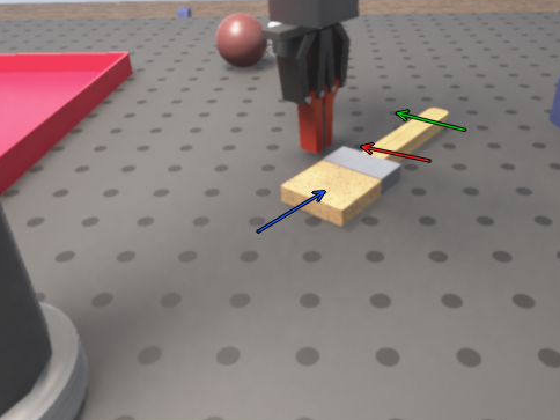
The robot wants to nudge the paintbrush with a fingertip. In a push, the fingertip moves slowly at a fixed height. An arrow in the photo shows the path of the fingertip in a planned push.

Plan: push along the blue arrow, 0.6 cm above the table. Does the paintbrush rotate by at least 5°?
No

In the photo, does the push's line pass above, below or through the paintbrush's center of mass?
Through it

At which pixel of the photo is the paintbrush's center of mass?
(371, 163)

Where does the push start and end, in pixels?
From (258, 231) to (323, 191)
